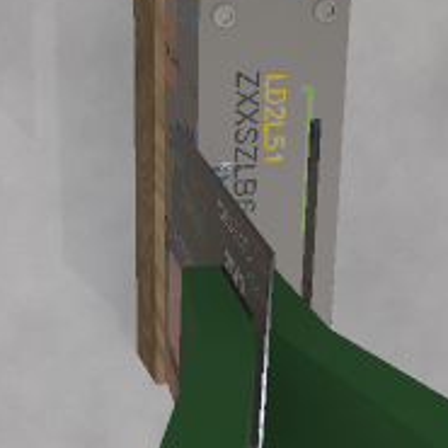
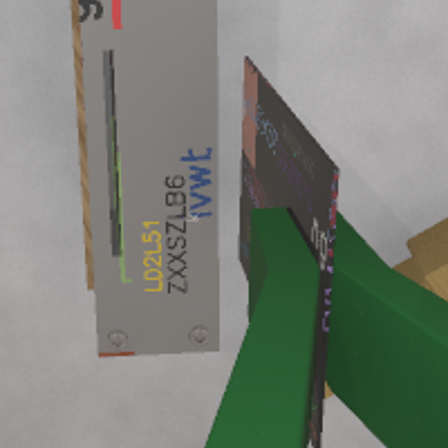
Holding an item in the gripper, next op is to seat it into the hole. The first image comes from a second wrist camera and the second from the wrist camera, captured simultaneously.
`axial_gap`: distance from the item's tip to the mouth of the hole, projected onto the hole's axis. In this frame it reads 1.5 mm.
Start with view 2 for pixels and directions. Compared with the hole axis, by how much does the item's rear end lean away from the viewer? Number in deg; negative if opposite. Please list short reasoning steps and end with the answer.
If it were straight, the item would be seen about 21° from end-on
It's seen about 21° from end-on
Its rear end leans 21 - 21 = 0°
=> 0
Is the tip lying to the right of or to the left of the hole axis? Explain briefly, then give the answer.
Tip at (242, 160), hole at (112, 157)
Gap along the axis ≈ 1.5 mm
Pushed straight in, it lands at (241, 158)
Its miss has a component of 122.9 px to the right
Scale that way ≈ 3.91 px/mm
Offset = 122.9 / 3.91 = 31.4 mm
=> right
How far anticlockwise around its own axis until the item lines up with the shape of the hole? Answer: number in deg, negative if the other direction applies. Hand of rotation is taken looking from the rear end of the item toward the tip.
1
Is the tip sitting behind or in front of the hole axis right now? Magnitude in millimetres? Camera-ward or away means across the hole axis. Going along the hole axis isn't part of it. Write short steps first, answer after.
View 2: tip at (242, 160), hole at (112, 157)
View 1: tip at (172, 233), hole at (309, 232)
Let g be the gap along the axis, d the offset away from view 2's camera, and s the offset to the right in view 2
s ≈ 31.4 mm
In view 2 it looks 4.6 mm out along the axis: 0.31 g + 0.93 d - 0.2 s = 4.6
In view 1 it looks -20.1 mm out along the axis: 0.43 g - 0.82 d - 0.37 s = -20.1
Solving: g = 1.6 mm, d = 11.2 mm
=> 11.2 mm behind
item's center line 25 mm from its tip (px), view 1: (191, 272)
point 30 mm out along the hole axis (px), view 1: (351, 279)
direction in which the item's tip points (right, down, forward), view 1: [-0.01, -0.33, 0.94]
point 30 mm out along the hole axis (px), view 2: (117, 198)
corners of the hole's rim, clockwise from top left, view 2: (102, 50), (112, 49), (121, 256), (112, 256)
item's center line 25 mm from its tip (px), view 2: (260, 194)
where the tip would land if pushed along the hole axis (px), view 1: (171, 231)
